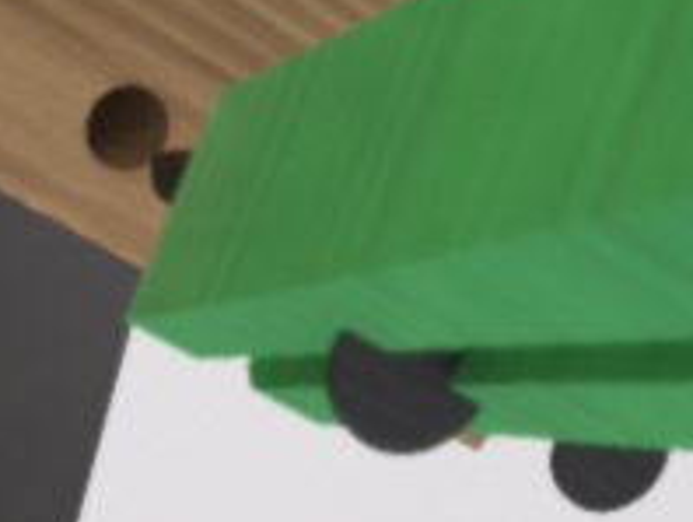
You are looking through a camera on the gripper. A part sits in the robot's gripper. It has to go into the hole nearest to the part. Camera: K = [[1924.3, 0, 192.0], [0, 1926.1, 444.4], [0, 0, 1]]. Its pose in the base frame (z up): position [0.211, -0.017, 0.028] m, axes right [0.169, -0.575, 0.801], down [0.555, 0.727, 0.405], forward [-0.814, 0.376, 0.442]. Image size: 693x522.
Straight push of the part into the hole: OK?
Yes. It's lined up and straight, so slide it straight in.
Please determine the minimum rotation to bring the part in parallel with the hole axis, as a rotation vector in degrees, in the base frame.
[0, -1, 1]
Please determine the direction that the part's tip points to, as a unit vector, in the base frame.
[-0.97, 0.24, 0.02]
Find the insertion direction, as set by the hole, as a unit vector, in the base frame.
[-0.98, 0.22, 0.00]
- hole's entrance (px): (130, 130)
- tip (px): (155, 157)
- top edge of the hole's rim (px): (129, 86)
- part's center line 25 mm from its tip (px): (256, 240)
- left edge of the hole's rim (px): (87, 133)
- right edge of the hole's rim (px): (172, 127)
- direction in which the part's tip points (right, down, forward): [-0.29, -0.36, 0.89]
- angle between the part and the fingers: 23°
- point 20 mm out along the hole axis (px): (200, 195)
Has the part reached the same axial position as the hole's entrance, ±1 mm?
no
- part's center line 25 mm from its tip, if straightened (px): (256, 251)
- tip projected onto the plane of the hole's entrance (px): (122, 126)
